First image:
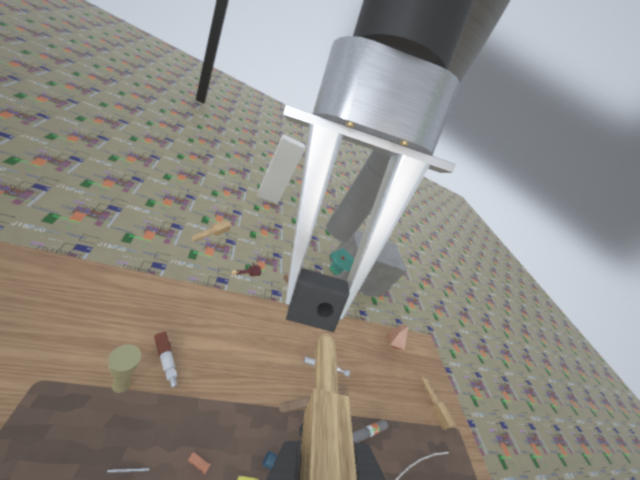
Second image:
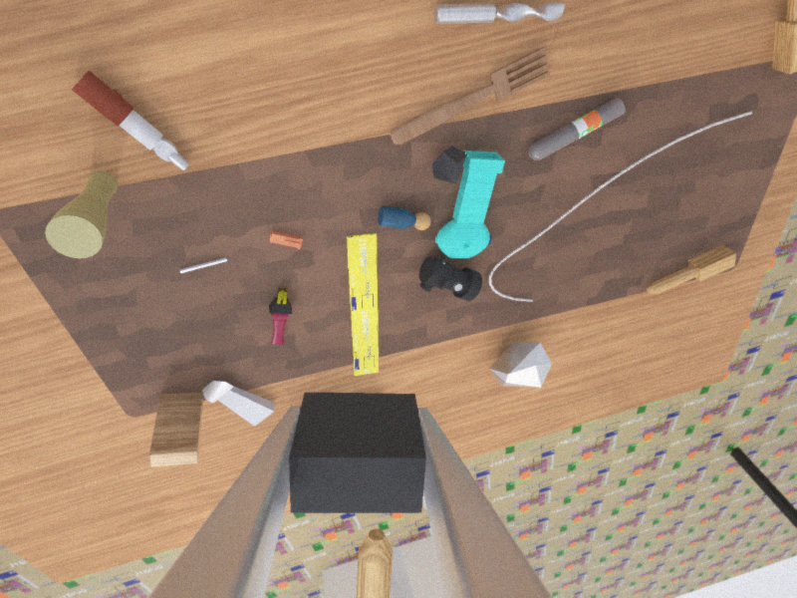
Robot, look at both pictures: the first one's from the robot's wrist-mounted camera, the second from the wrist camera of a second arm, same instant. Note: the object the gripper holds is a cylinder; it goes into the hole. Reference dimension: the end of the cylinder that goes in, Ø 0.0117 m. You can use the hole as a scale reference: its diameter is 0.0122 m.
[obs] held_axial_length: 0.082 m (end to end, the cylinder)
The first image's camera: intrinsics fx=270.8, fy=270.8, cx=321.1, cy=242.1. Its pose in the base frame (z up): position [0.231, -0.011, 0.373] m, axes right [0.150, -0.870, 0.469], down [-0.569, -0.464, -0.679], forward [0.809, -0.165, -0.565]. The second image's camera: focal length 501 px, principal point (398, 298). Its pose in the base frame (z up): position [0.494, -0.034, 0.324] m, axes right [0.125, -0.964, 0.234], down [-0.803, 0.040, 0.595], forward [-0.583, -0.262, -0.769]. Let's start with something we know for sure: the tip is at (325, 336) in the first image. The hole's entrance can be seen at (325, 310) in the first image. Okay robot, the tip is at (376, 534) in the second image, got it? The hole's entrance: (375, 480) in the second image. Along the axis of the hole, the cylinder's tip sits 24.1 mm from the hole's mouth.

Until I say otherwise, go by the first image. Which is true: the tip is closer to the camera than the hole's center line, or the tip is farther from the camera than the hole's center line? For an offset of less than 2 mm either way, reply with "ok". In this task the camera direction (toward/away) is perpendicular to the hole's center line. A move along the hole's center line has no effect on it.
farther
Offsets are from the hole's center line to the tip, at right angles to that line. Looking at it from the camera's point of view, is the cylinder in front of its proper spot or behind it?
behind
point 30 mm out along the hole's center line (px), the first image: (325, 339)
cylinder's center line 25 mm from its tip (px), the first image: (325, 368)
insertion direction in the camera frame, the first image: [0.01, -0.35, 0.94]
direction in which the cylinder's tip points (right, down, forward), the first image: [0.01, -0.33, 0.94]
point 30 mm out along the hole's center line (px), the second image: (372, 554)
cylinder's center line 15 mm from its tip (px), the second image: (374, 569)
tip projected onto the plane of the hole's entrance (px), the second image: (379, 474)
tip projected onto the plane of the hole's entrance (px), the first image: (325, 313)
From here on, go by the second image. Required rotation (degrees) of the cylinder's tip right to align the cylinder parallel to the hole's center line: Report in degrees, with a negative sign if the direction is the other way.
0
